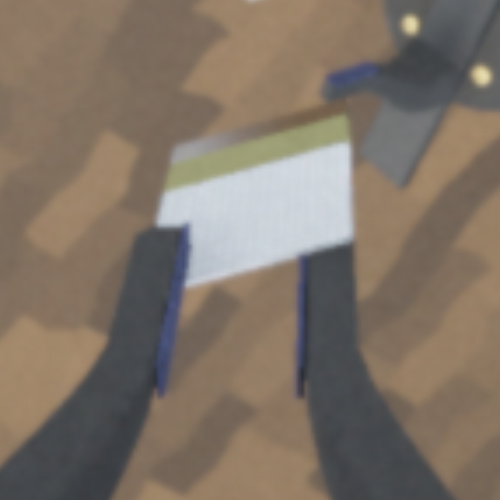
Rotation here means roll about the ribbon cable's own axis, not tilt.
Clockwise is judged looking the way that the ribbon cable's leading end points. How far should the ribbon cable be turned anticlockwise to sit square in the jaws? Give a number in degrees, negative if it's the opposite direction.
-18
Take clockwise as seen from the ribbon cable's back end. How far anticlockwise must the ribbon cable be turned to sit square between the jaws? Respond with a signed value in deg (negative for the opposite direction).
-18
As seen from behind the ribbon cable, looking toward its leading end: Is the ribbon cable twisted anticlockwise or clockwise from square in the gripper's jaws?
anticlockwise
